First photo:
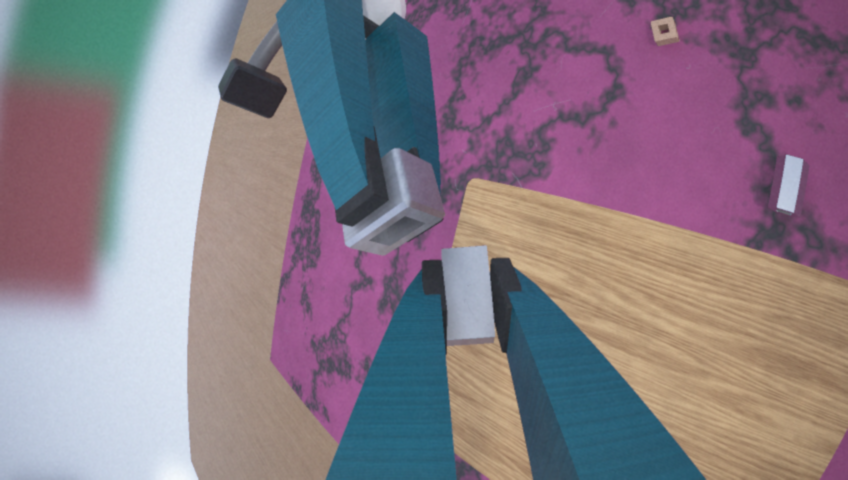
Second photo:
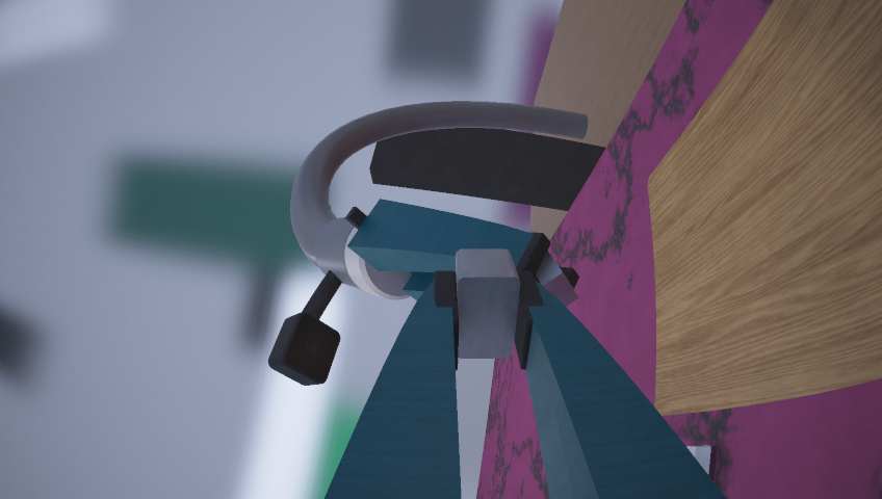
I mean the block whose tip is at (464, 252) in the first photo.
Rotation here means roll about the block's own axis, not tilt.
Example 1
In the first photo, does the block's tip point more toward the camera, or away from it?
away
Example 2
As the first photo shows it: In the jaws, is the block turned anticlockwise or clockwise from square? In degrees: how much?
anticlockwise, 6°
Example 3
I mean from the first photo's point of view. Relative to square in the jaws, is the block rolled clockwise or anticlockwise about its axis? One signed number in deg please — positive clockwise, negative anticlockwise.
-6
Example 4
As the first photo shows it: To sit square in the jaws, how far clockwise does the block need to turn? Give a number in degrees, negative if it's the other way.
6
